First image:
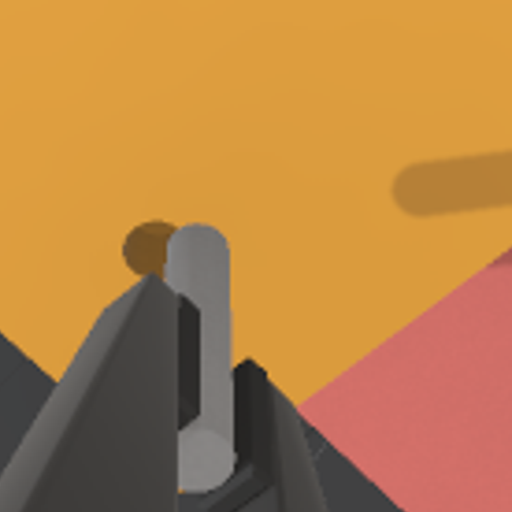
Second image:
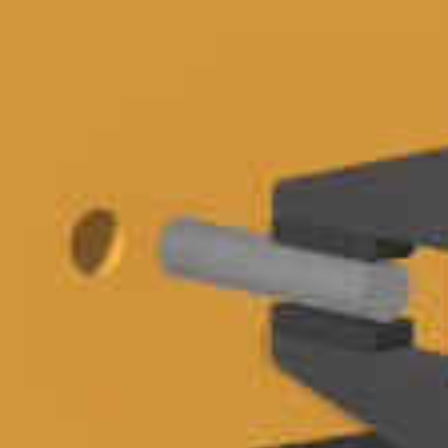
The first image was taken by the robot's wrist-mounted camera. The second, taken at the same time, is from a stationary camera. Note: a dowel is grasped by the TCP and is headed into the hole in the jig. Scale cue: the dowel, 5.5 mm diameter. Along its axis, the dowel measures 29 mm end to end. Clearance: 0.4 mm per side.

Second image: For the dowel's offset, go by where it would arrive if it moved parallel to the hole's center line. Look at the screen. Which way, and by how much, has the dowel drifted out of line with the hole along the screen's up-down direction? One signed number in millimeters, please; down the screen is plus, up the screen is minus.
-1.2 mm
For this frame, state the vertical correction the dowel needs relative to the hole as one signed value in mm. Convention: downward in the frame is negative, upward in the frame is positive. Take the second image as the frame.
-1.2 mm
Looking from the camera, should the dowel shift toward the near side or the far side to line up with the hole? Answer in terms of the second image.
Near side
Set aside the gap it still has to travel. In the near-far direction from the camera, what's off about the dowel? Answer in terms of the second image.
It's too far from the camera.
